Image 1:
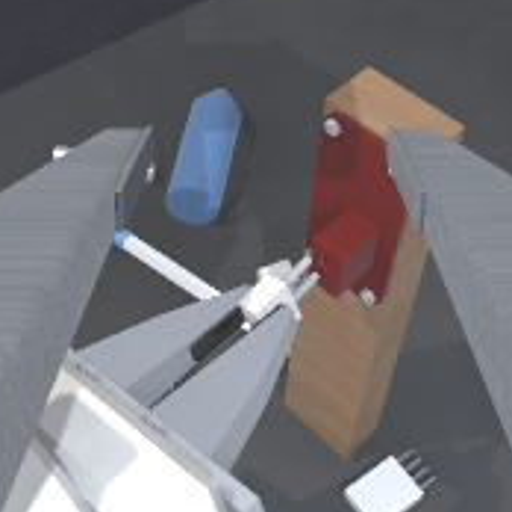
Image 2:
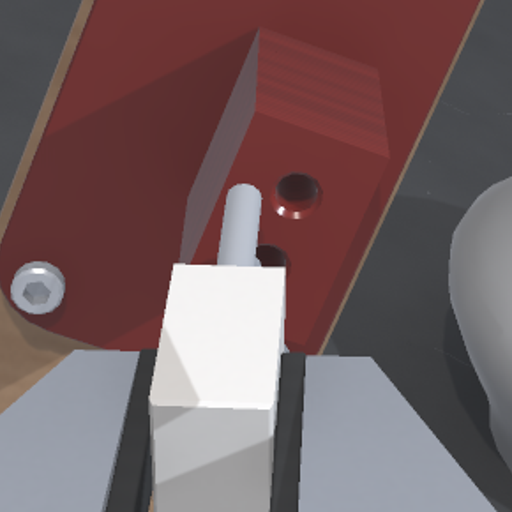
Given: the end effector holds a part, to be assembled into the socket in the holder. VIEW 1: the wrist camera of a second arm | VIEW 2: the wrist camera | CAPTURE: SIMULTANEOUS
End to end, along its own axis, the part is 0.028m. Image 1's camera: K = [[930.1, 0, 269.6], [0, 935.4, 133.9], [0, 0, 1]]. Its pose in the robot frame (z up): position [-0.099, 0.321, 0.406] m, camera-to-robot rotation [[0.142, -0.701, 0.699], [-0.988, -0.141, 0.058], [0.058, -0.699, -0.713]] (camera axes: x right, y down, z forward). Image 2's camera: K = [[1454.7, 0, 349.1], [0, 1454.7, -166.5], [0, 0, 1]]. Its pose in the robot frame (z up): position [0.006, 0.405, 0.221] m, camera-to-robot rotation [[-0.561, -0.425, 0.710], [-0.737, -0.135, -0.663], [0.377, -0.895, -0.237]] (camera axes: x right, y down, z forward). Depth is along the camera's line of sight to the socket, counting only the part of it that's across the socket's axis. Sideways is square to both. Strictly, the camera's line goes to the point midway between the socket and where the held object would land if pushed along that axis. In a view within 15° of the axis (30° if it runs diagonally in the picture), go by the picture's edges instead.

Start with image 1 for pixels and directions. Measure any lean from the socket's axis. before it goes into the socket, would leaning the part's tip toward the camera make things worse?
yes

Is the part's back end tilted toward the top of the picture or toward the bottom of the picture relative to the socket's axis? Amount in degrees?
4.3 degrees down

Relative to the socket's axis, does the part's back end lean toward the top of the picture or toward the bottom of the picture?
down

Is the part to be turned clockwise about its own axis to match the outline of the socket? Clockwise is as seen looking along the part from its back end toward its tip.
yes

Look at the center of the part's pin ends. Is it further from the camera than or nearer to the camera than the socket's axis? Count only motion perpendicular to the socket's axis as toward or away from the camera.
further
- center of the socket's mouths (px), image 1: [324, 269]
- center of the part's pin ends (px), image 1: [312, 267]
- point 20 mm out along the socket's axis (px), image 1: [284, 304]
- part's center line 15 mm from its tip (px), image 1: [282, 297]
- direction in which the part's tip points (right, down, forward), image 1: [0.67, -0.61, 0.41]
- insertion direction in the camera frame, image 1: [0.68, -0.49, 0.54]
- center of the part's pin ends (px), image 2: [244, 232]
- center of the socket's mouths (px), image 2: [280, 231]
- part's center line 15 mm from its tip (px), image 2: [229, 354]
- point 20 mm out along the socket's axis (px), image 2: [278, 364]
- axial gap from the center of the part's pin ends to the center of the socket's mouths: 2 mm
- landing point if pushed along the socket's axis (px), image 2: [245, 220]
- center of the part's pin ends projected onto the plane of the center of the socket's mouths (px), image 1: [316, 263]

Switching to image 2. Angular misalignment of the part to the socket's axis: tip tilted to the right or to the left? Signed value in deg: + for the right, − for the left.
2.8

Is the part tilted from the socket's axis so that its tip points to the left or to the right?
right
